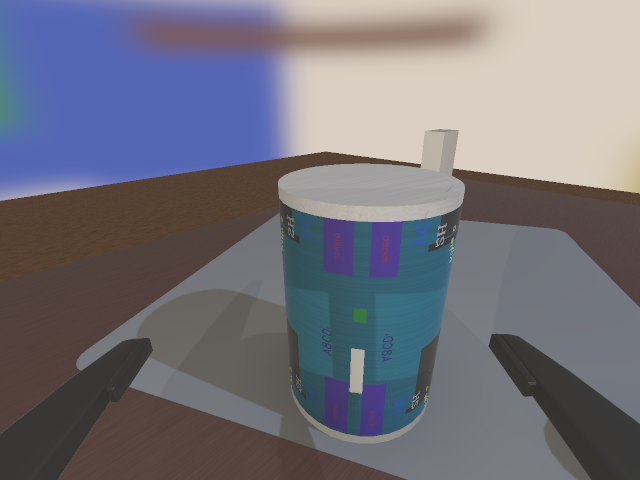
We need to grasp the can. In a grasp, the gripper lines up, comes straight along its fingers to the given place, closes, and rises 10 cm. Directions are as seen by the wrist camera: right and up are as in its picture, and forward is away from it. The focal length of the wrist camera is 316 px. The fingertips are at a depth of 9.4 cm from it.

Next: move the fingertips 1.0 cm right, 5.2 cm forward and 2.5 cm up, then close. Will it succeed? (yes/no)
yes

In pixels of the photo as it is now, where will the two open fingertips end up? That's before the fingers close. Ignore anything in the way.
(234, 251) and (451, 249)

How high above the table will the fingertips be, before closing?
7.7 cm

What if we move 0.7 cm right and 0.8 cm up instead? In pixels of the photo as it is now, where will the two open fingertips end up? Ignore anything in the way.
(176, 317) and (513, 313)

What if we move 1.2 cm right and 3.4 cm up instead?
(191, 227) and (527, 223)

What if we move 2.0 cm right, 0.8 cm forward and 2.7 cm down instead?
(228, 417) and (538, 413)

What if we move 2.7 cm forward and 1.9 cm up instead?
(190, 271) and (451, 268)

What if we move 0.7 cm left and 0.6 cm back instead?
(114, 351) and (476, 346)
